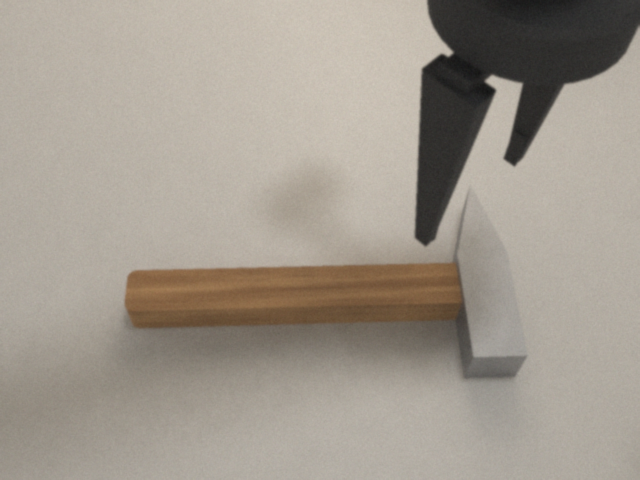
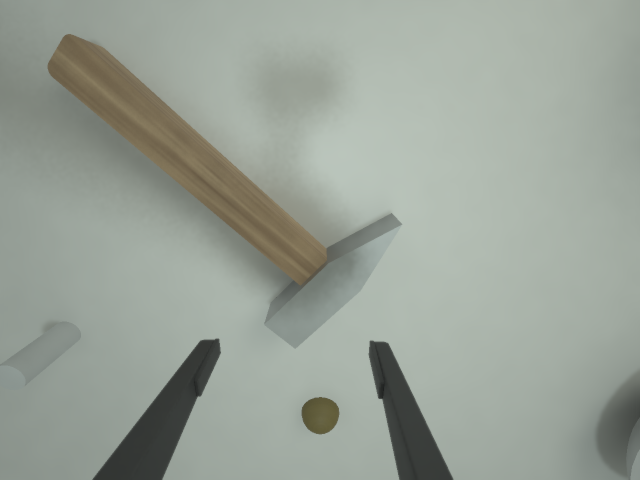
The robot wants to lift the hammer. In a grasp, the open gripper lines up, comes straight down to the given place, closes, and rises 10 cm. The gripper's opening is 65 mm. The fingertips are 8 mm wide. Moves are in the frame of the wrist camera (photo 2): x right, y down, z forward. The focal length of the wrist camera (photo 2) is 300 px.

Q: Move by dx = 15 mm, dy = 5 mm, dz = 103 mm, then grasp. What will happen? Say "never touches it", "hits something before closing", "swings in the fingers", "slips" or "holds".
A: hits something before closing

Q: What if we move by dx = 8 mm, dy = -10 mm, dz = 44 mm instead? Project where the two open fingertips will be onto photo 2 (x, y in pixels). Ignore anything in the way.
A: [258, 301] and [369, 302]

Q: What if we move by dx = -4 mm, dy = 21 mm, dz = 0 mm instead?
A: [212, 393] and [360, 395]
